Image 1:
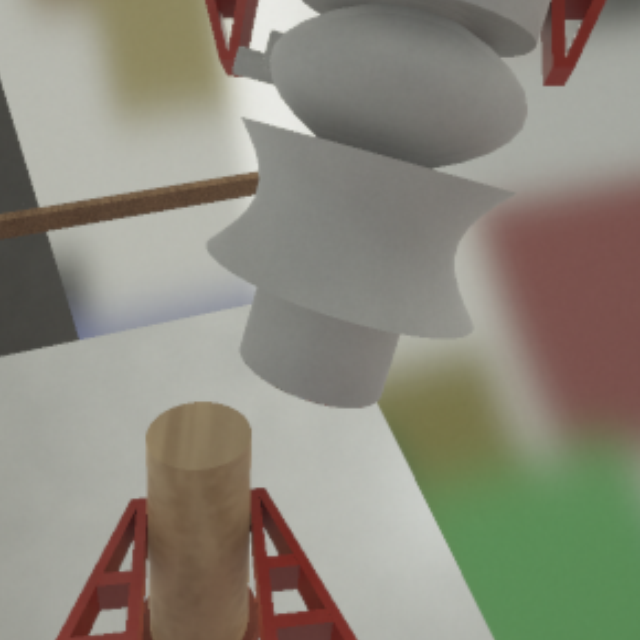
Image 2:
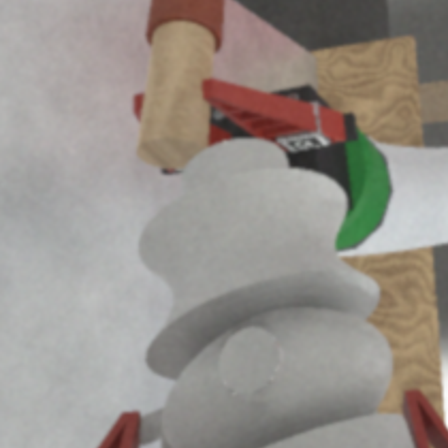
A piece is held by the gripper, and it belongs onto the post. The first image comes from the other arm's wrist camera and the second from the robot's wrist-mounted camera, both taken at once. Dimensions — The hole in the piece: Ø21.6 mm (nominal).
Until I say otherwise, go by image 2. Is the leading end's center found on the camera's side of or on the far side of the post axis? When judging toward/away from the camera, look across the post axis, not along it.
camera's side
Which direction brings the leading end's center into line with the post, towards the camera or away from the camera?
away
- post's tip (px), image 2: (172, 154)
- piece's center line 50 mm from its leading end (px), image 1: (382, 120)
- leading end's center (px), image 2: (235, 171)
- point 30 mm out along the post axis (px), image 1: (199, 284)
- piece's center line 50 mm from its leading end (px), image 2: (276, 360)
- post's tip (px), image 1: (199, 432)
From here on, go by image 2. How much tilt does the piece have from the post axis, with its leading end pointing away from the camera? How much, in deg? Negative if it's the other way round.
11
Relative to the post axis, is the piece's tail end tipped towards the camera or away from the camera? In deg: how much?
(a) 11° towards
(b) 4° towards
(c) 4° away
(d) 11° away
a
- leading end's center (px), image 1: (309, 368)
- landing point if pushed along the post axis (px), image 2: (236, 136)
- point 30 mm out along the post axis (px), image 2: (161, 256)
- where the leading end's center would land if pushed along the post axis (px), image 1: (307, 418)
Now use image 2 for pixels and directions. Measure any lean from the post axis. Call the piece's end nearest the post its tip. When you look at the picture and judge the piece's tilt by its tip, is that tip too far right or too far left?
The tip is too far left.
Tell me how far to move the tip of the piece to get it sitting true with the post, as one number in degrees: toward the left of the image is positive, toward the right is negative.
-11°
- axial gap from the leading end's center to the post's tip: 10.9 mm
